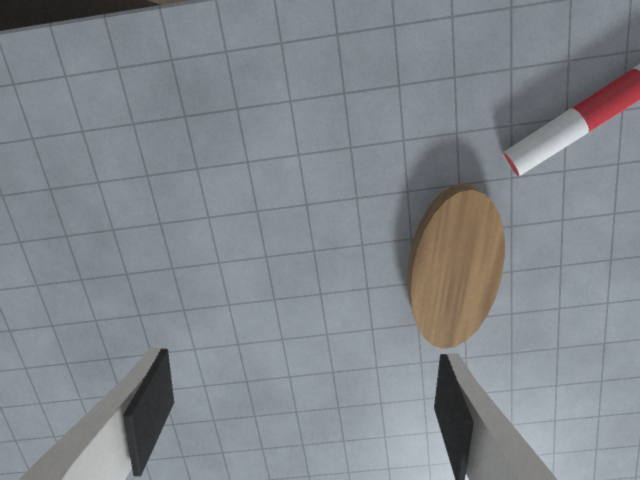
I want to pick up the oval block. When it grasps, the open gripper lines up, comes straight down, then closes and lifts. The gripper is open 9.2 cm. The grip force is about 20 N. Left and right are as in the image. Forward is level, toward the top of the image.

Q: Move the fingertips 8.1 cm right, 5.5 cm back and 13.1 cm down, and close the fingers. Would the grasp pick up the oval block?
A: Yes
